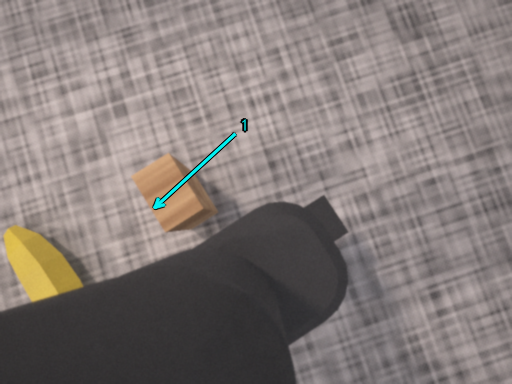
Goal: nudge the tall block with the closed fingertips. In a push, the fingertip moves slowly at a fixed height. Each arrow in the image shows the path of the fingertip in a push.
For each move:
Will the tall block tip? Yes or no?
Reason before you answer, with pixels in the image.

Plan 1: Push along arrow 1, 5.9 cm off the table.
Center of mass: (181, 197)
Path: (234, 134) to (155, 207)
The push is 5.9 cm up, and the edge of the base is 1.1 cm past the center of mass.
Tipping takes table friction over about 0.2, and most tables have more.
Answer: Yes
